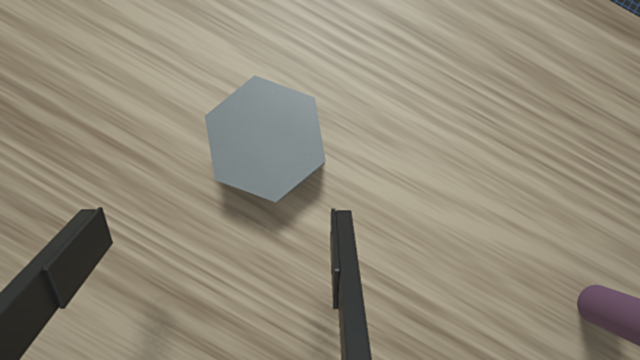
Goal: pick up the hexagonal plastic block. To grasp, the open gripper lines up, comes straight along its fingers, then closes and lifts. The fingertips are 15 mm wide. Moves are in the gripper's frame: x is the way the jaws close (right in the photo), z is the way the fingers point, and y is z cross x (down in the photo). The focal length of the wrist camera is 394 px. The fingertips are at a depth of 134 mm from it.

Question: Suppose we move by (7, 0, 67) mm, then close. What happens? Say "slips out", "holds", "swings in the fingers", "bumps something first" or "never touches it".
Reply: holds

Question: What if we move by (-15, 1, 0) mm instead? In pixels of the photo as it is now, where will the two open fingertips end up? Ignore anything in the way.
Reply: (63, 226) and (285, 227)

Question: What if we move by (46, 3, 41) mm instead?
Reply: (260, 176) and (432, 177)

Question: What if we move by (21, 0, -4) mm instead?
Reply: (167, 232) and (395, 233)

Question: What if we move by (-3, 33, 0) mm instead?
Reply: (121, 297) and (319, 297)
